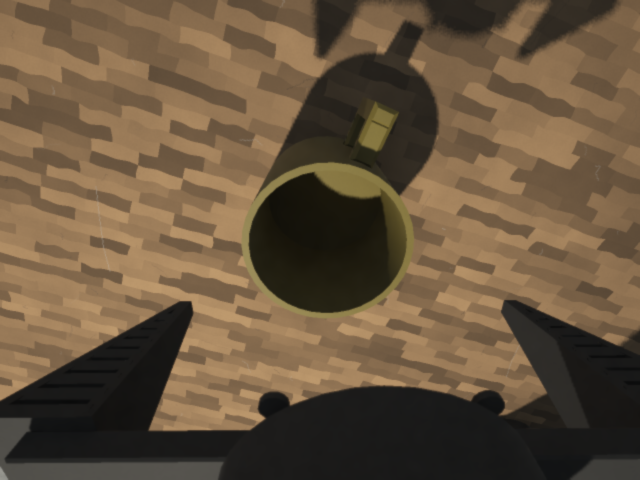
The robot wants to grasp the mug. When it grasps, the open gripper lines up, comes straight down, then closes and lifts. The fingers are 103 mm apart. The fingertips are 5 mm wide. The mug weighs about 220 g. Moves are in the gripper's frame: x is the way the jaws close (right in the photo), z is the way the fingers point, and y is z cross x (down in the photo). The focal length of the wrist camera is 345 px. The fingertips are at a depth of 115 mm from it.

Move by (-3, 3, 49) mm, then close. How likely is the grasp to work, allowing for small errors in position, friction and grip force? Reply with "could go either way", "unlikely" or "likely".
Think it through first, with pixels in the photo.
Open fingertips: (220, 250) and (442, 250)
Their height above the table: 90 mm
Way in: clear.
Between the pads: nothing. They close 10 mm short of it.
Answer: unlikely

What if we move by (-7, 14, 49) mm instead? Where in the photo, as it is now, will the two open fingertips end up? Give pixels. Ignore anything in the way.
(217, 269) and (432, 269)

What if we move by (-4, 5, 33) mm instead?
(209, 270) and (452, 269)

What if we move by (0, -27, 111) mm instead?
(247, 158) and (421, 158)

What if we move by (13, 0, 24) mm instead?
(246, 270) and (506, 269)

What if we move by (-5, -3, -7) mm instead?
(168, 312) and (501, 311)

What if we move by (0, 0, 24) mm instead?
(212, 270) and (472, 269)

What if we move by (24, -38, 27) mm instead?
(269, 174) and (557, 174)

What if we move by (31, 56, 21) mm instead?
(295, 380) and (521, 379)
